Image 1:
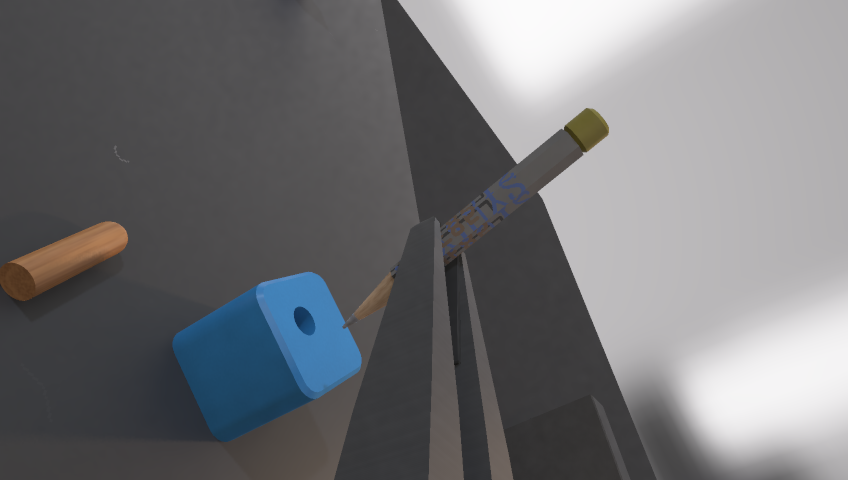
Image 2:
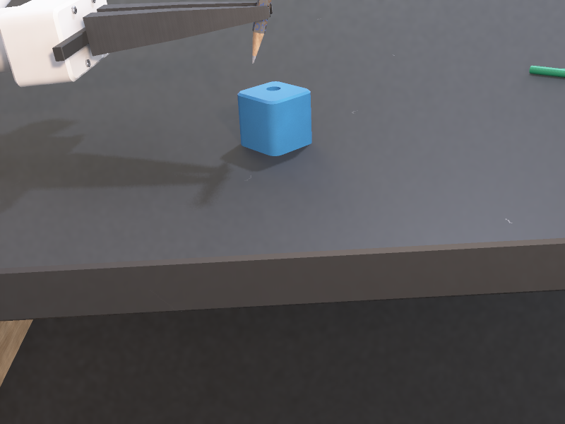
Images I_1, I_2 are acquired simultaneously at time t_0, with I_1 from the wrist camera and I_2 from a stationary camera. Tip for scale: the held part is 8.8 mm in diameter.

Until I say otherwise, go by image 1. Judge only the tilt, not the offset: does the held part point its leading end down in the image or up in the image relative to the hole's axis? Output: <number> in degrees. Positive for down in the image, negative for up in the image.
10

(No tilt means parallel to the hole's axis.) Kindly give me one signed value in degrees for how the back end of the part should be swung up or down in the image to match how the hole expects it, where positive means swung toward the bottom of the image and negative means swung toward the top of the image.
+10°

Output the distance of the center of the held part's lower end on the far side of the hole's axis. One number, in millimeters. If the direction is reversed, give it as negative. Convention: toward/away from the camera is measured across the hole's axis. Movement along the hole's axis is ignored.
-10.6

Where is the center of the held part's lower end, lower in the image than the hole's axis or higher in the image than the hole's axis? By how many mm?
6.9 mm lower

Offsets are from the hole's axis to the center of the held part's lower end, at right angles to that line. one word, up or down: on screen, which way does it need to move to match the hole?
up

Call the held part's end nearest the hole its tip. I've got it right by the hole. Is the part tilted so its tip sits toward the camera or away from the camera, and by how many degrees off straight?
Tip toward the camera, 9°
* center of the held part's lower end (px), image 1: (343, 327)
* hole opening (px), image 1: (304, 320)
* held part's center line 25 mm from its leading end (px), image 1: (412, 271)
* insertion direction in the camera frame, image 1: [-0.82, 0.46, 0.32]
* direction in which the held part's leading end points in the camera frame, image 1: [-0.76, 0.63, 0.16]
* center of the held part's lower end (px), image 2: (252, 63)
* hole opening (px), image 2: (273, 88)
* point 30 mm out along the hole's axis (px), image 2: (271, 42)
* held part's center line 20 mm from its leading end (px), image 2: (258, 32)
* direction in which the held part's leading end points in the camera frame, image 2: [-0.20, 0.89, 0.41]
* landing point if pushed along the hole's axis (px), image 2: (254, 88)
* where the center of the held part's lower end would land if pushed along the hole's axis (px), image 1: (297, 352)

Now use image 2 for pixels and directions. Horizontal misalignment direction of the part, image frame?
left

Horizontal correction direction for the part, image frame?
right

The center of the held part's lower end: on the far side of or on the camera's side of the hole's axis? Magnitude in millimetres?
2.8 mm to the far side
